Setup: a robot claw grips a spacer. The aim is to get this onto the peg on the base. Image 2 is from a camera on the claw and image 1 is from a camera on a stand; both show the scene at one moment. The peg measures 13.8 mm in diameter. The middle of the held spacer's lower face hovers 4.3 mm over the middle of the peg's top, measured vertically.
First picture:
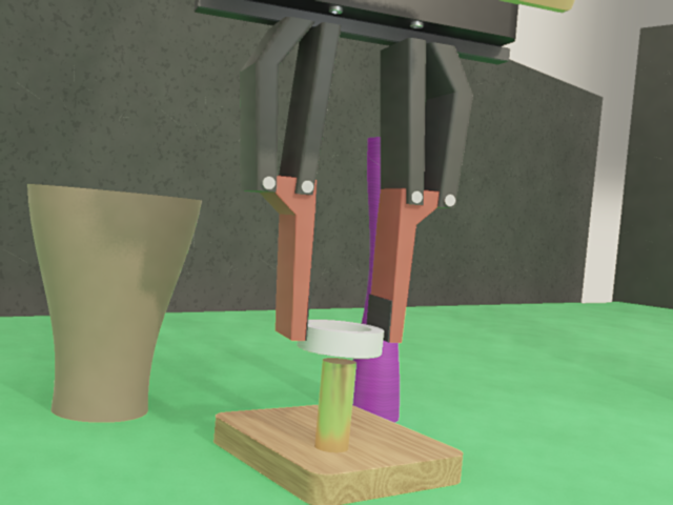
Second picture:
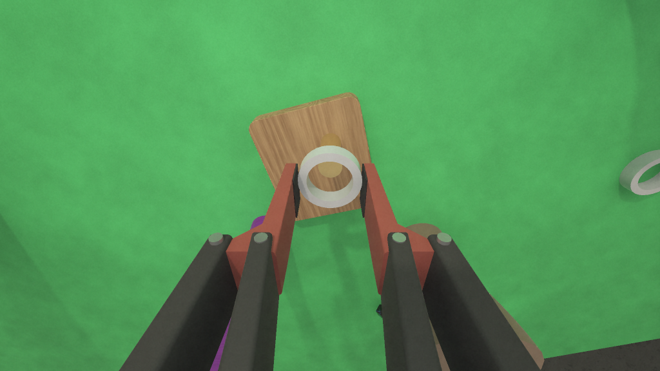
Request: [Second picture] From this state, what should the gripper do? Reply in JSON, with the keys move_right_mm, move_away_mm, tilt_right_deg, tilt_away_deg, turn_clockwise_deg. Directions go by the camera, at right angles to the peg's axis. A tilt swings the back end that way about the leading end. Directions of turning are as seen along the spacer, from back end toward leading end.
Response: {"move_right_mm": -0.1, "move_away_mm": -1.5, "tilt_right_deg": 1, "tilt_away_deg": 0, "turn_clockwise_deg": 0}
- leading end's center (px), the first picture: (338, 349)
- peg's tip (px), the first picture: (339, 361)
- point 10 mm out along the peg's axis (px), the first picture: (341, 336)
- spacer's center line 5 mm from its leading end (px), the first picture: (340, 337)
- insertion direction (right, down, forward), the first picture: [-0.09, 1.00, 0.04]
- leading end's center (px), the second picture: (330, 173)
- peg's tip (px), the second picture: (330, 167)
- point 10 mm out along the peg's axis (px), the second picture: (330, 176)
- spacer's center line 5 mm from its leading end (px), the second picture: (330, 177)
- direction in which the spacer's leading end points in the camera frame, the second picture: [0.03, -0.54, 0.84]
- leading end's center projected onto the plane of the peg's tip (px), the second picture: (330, 169)
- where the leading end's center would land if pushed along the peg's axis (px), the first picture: (337, 360)

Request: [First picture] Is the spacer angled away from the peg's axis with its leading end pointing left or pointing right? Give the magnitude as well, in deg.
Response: 1° left
